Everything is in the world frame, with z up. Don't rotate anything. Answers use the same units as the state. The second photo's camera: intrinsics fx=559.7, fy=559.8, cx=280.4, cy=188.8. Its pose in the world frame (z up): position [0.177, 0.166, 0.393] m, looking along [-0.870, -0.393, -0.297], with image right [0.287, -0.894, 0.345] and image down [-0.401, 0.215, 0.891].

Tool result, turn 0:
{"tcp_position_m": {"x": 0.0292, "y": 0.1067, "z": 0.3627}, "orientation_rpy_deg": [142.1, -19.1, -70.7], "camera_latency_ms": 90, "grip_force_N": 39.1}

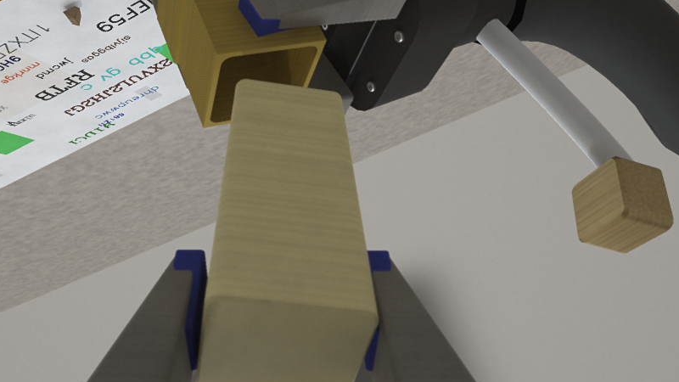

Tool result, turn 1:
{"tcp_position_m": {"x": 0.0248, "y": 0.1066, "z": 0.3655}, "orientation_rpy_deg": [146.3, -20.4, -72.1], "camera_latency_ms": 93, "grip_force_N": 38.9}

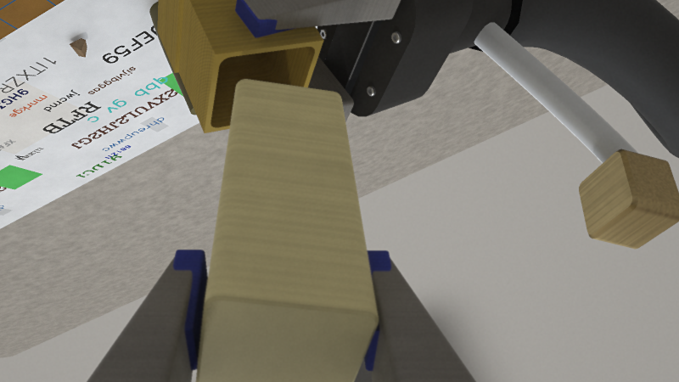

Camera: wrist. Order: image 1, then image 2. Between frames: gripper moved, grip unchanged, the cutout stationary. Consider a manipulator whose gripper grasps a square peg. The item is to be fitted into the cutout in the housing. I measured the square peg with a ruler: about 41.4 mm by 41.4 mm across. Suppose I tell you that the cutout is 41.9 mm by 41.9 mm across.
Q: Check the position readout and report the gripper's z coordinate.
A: 0.3655

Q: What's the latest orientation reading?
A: [146.3, -20.4, -72.1]

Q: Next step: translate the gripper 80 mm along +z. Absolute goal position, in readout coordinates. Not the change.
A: {"x": 0.0248, "y": 0.1066, "z": 0.4455}

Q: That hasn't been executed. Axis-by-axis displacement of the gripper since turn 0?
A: {"x": -0.0044, "y": -0.0001, "z": 0.0028}
